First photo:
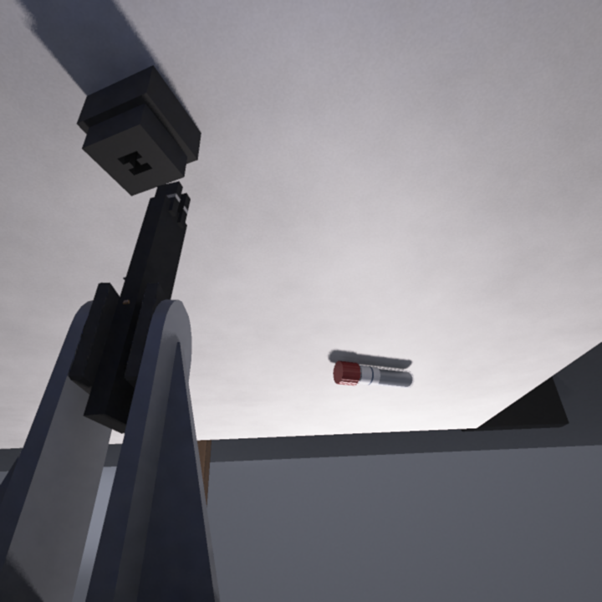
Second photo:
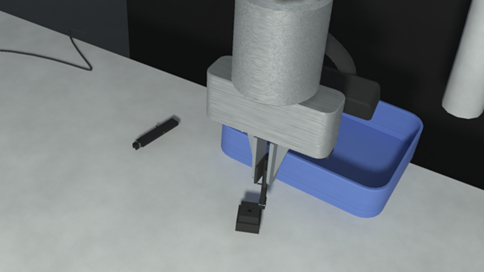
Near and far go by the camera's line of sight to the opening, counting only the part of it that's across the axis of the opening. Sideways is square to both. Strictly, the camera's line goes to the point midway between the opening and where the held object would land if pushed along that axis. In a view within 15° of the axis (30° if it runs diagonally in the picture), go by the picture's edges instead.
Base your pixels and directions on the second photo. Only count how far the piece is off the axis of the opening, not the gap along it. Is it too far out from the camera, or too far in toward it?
Too far in toward the camera, 4.2 mm.

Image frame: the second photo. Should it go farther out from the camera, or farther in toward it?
Farther out from the camera, 4.2 mm.

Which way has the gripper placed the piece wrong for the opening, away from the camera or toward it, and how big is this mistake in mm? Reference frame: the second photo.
Toward the camera, 4.2 mm.

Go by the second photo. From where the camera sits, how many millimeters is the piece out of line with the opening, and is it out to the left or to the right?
10.1 mm, to the right

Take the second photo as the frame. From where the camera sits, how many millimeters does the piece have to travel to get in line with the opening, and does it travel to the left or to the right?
10.1 mm, to the left

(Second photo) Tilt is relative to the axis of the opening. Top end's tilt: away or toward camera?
away

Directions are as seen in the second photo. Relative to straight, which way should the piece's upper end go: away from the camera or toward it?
Its upper end should go toward the camera.

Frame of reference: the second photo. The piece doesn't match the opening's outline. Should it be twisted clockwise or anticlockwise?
anticlockwise

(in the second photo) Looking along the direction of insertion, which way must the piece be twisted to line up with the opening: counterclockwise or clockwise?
counterclockwise

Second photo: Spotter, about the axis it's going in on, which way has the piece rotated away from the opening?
Clockwise

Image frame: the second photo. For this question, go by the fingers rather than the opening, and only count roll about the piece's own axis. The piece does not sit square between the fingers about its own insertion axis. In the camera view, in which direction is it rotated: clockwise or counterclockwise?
Counterclockwise

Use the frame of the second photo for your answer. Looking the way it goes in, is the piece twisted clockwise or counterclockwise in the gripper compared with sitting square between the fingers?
It's twisted counterclockwise in the gripper.
